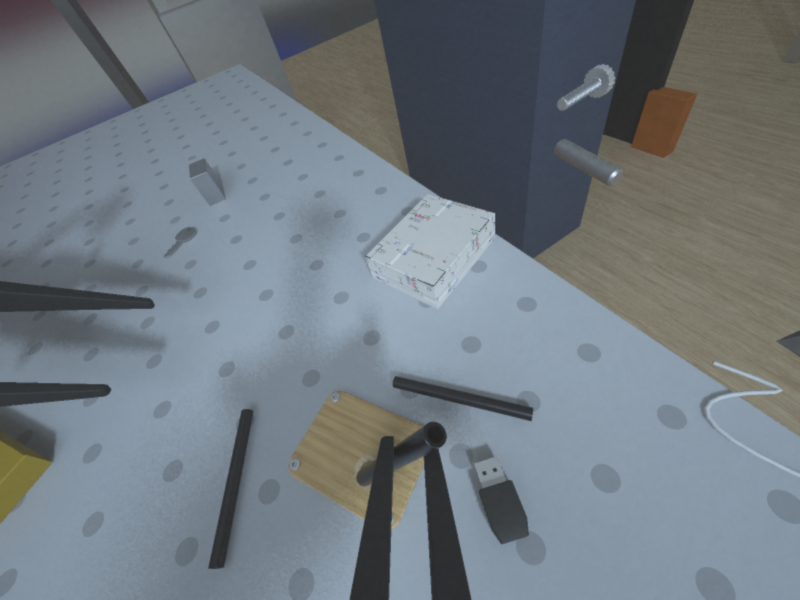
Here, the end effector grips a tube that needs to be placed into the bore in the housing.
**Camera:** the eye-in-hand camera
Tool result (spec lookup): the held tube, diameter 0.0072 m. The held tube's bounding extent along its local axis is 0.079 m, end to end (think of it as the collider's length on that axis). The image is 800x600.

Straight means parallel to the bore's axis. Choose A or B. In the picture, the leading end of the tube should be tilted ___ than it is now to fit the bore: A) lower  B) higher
A

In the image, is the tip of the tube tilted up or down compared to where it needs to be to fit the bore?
up

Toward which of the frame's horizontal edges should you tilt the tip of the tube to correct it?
Toward the bottom edge

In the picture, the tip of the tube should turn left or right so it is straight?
right

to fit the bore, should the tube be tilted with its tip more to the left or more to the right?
right

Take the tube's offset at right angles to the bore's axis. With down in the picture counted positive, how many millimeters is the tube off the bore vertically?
3.8 mm

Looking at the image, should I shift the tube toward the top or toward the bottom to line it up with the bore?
Shift it toward the top of the image.

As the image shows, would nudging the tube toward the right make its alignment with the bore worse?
No
